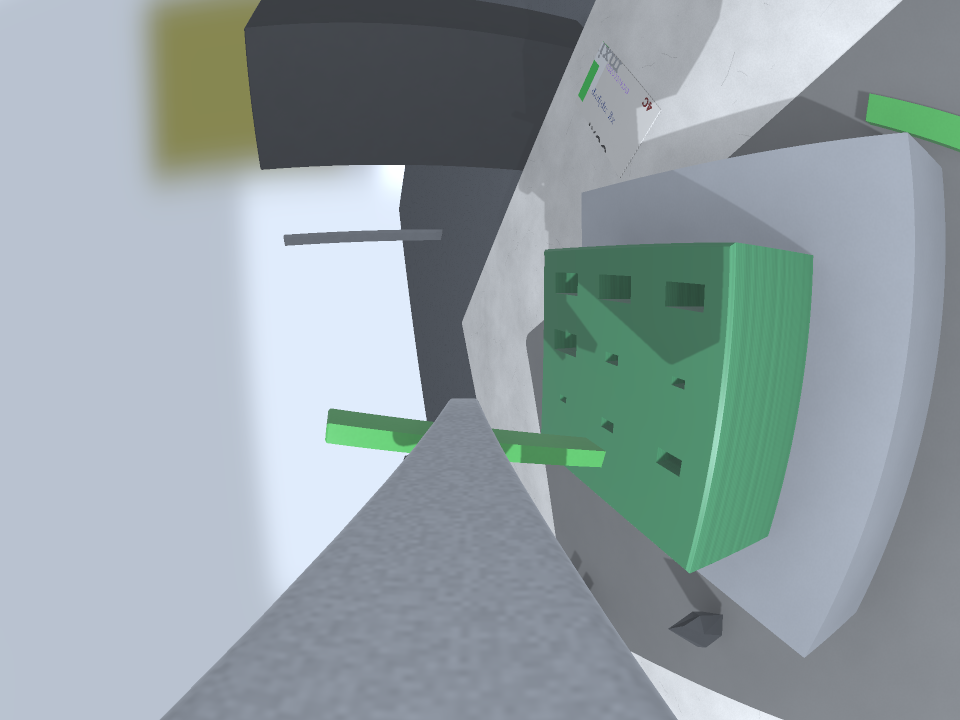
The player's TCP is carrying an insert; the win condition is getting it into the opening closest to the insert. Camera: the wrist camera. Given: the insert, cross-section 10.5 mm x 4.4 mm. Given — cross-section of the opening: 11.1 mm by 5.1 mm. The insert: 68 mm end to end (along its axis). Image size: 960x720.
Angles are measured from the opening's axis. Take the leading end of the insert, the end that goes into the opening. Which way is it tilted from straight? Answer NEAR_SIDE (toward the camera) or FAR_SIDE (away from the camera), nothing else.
FAR_SIDE
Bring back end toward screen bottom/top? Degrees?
Toward screen bottom, 11°
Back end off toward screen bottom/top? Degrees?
Toward screen top, 11°
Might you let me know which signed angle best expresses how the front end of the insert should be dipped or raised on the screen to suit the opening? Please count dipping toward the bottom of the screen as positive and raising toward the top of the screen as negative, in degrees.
-11°
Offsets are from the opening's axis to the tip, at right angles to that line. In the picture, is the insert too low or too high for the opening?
It's too high in the picture.
